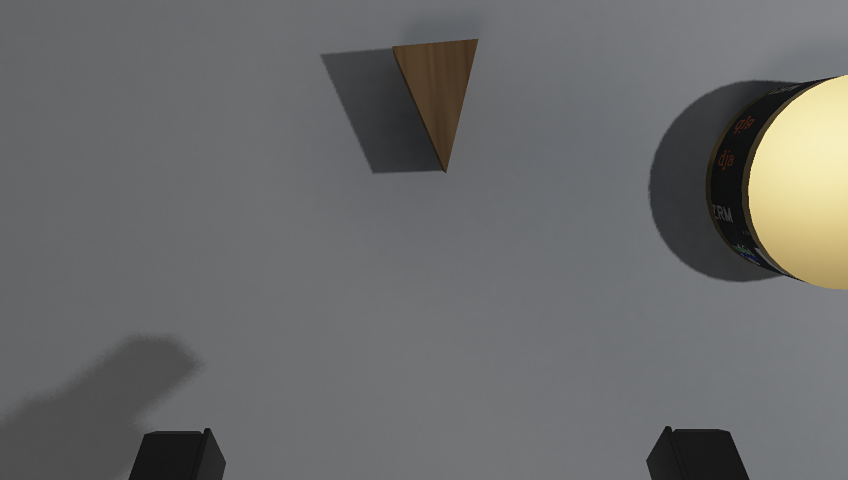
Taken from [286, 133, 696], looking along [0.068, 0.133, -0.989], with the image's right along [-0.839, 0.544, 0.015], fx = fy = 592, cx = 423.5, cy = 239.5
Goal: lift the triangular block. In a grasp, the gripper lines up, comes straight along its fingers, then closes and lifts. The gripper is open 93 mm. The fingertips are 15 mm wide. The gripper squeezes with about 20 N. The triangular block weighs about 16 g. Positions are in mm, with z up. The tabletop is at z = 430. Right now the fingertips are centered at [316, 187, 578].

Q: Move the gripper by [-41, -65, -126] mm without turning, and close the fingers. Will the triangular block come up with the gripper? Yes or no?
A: Yes
